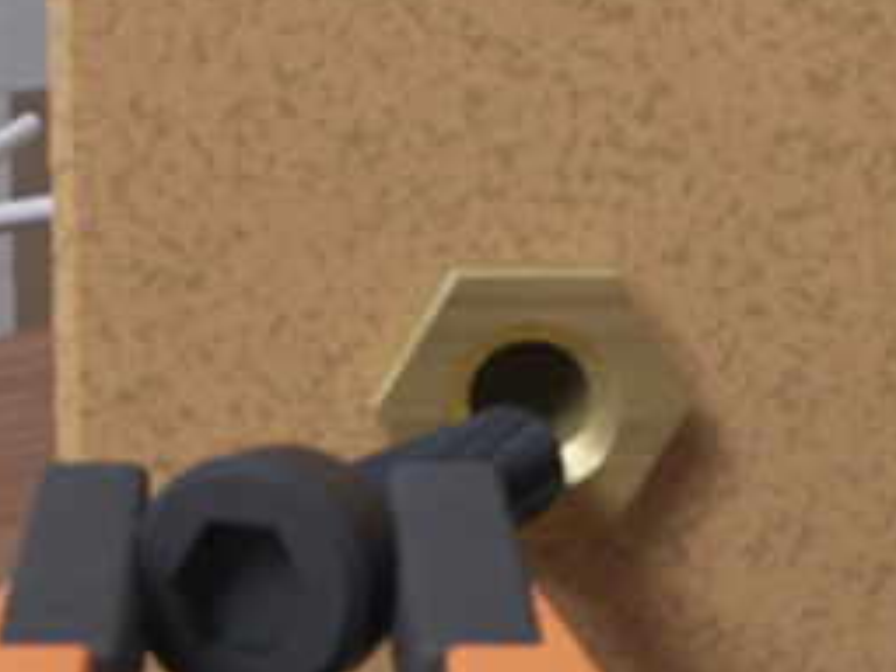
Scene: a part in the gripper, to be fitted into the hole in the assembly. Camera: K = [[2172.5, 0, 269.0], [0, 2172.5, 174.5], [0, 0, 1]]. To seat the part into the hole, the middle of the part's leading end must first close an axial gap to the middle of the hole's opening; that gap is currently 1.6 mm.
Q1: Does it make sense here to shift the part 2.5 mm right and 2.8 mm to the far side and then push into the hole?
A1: No. That move goes the wrong way. Tilt the part's back end 16° right and 19° to the far side, pivoting on its tip. Move the part 2.5 mm right and 2.8 mm to the near side. Then guide it straight in.

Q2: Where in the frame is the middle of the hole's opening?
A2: x=532, y=407

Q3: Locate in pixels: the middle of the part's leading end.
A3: x=513, y=463

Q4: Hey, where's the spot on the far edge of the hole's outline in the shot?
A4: x=552, y=464

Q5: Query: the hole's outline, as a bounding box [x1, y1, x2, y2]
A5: [468, 346, 595, 467]

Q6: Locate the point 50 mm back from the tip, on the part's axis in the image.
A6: x=245, y=585

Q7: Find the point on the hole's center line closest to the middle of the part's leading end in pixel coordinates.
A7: x=535, y=415

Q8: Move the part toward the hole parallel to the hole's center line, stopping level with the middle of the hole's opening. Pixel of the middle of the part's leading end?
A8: x=510, y=455
